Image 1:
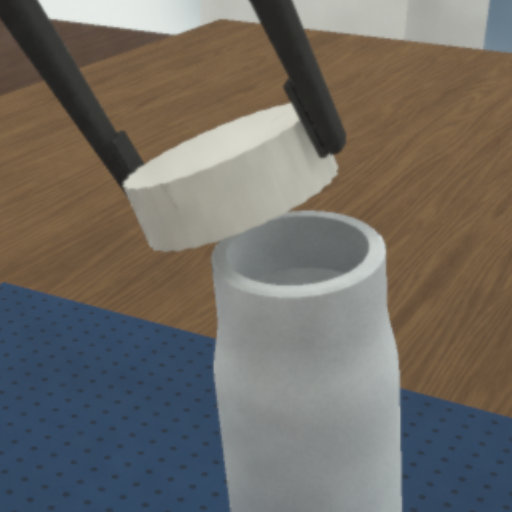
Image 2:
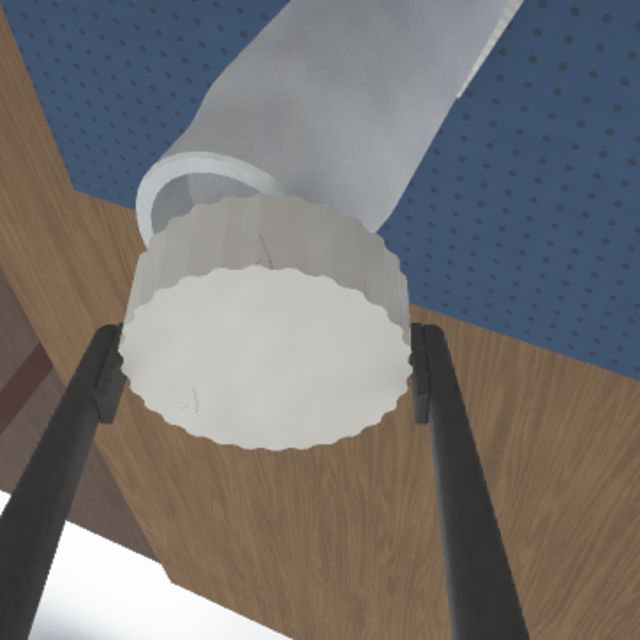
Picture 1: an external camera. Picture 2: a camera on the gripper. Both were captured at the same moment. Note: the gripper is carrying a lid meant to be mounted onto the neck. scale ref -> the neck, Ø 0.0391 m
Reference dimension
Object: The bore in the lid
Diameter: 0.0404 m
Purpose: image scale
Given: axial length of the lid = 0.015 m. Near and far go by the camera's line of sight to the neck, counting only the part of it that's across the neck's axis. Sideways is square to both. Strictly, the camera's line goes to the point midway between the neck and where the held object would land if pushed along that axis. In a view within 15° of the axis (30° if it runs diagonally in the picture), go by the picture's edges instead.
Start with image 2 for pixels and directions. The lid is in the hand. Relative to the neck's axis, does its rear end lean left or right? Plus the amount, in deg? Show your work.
Leading end at (272, 299)
10 mm back along its center line: (269, 345)
If it were straight, that would be at (247, 339)
The difference has a component of 21.1 px right
At about 6.23 px/mm, that's 21.1 / 6.23 = 3.4 mm
Its rear end leans asin(3.4 / 10) = 20° that way, so its leading end points left
Answer: right, 20 degrees
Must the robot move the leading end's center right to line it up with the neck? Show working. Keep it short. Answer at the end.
Leading end at (272, 299), neck at (230, 249)
Gap along the axis ≈ 9.6 mm
Pushed straight on, it lands at (294, 265)
Its miss has a component of 61.4 px right
Scale that way ≈ 5.69 px/mm
Offset = 61.4 / 5.69 = 10.8 mm
Answer: no
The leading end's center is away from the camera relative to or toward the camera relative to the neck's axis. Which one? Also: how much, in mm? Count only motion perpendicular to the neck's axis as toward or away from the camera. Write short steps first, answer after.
Image 2: leading end at (272, 299), neck at (230, 249)
Image 1: leading end at (242, 205), neck at (297, 248)
Let g be the gap along the axis, d the offset away from image 2's camera, and s the offset to the right in image 2
s ≈ 10.8 mm
In image 2 it looks 2.6 mm out along the axis: 0.74 g + 0.67 d - 0.03 s = 2.6
In image 1 it looks -11.6 mm across the axis (right is positive): 0.8 d - 0.61 s = -11.6
Solving: g = 9.6 mm, d = -6.3 mm
Answer: toward, 6.3 mm
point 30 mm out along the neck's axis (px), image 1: (288, 125)
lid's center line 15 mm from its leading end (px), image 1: (216, 145)
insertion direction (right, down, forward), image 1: [0.13, 0.86, 0.50]
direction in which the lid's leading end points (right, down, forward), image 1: [0.40, 0.88, 0.25]
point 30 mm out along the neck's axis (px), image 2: (146, 364)
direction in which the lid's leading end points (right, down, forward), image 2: [0.00, -0.77, 0.64]
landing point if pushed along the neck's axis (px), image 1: (245, 242)
